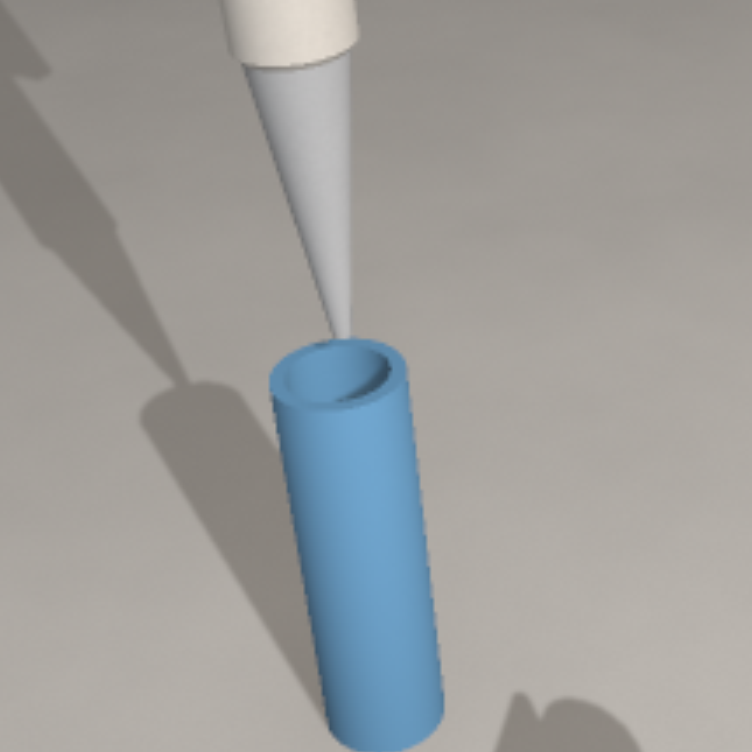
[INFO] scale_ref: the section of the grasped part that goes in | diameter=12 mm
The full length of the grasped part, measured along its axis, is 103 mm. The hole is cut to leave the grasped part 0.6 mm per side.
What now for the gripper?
Move the grasped part 1 mm to the left. Then slide it straight in.
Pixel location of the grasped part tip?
(342,334)
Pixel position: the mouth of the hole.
(337,373)
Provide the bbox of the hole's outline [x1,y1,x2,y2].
[284, 346, 390, 402]
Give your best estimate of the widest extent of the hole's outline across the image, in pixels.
107 px
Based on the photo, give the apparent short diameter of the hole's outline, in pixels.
55 px
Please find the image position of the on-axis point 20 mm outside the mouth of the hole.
(316,226)
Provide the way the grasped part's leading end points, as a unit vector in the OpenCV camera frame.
[0.07, 0.83, 0.55]
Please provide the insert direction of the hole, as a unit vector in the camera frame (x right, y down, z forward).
[0.05, 0.84, 0.54]
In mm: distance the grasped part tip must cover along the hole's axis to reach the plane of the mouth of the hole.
5 mm
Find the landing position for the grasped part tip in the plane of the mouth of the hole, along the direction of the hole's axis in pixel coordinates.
(347,372)
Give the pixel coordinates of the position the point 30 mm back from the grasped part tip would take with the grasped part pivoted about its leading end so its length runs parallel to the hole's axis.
(310,99)
